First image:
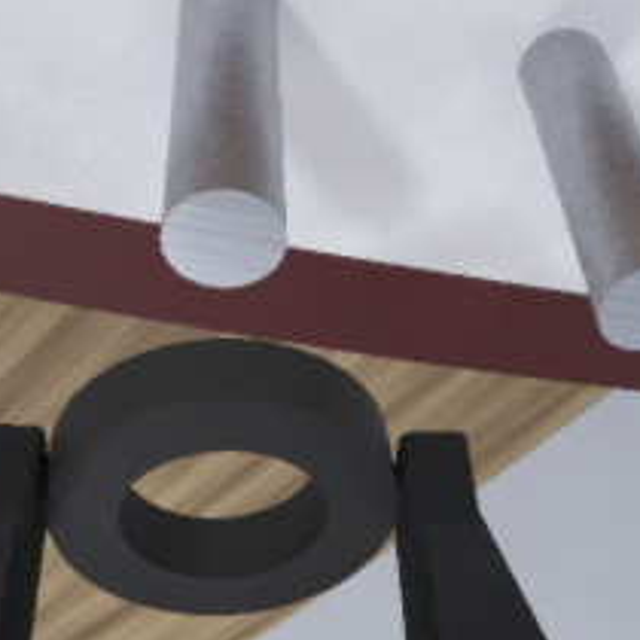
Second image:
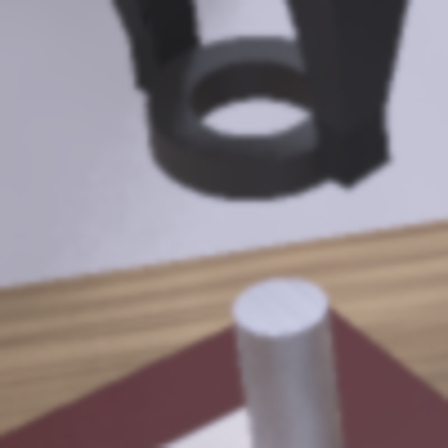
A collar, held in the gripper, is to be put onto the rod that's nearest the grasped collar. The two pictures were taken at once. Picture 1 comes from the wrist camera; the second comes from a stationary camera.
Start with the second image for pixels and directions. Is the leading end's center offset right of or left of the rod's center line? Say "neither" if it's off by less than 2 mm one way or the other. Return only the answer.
neither
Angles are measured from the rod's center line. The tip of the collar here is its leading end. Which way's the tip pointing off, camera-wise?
Away from the camera.
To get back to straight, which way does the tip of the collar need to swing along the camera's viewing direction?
Toward the camera
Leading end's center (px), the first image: x=219, y=456
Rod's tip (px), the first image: x=223, y=240
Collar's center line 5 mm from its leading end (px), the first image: x=221, y=495
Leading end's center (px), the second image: x=256, y=138
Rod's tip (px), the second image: x=280, y=307
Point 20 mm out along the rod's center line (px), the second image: x=267, y=206
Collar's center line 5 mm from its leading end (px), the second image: x=254, y=112
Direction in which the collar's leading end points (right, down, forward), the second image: [-0.05, 0.76, 0.65]
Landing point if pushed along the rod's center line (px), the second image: x=277, y=308
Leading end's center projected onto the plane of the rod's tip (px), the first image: x=223, y=243
